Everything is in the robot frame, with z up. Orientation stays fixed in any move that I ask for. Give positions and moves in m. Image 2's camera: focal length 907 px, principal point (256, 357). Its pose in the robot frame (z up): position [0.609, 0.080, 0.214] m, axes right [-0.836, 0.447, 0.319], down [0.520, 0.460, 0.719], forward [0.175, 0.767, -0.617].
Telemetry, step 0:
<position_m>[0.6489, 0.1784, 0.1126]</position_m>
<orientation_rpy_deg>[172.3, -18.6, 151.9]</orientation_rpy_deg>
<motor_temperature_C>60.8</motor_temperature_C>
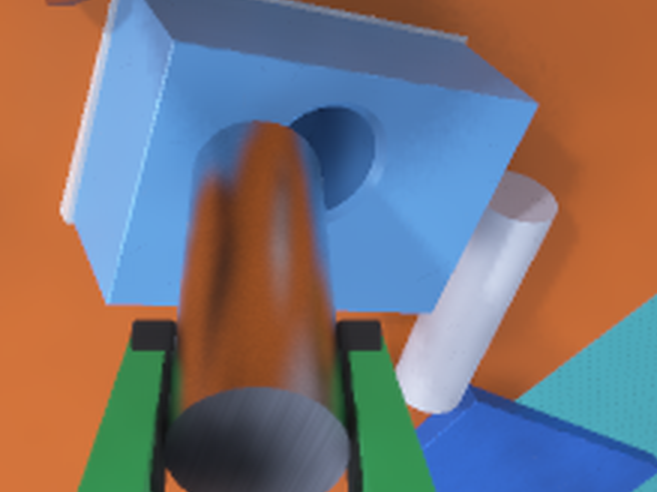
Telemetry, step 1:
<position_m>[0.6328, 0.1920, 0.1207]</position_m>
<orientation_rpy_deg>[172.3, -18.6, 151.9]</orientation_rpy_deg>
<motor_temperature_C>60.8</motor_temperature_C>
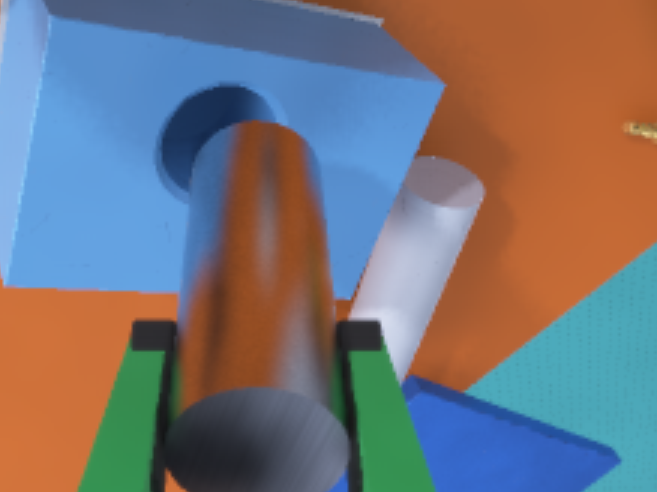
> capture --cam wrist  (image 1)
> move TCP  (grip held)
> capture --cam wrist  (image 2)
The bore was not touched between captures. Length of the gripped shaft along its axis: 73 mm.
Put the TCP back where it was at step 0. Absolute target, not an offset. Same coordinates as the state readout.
[0.6489, 0.1784, 0.1126]
